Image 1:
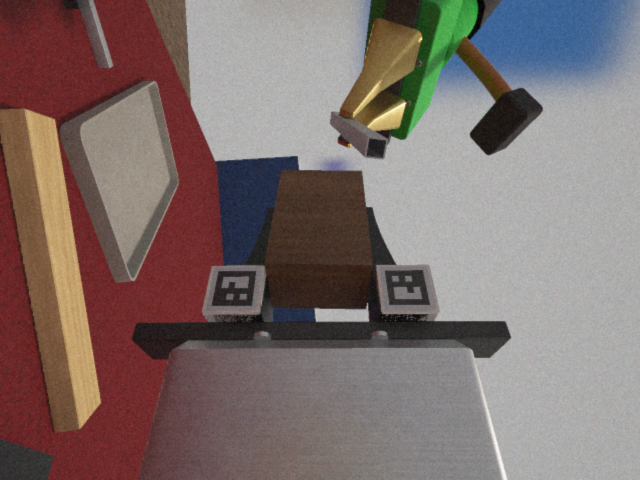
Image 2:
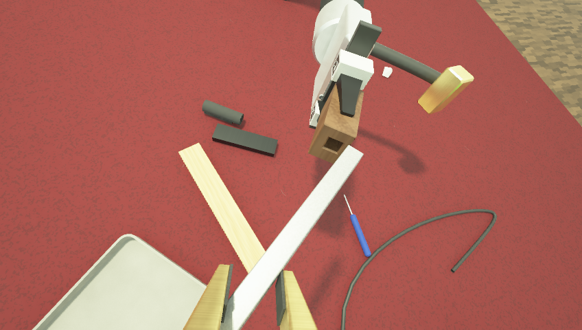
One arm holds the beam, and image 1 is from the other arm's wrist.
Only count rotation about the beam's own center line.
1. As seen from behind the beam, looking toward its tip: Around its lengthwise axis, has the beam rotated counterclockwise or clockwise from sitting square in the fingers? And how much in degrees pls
counterclockwise, 11°
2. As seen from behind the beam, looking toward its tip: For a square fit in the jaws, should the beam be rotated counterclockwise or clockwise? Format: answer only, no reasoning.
clockwise
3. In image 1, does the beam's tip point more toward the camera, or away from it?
toward
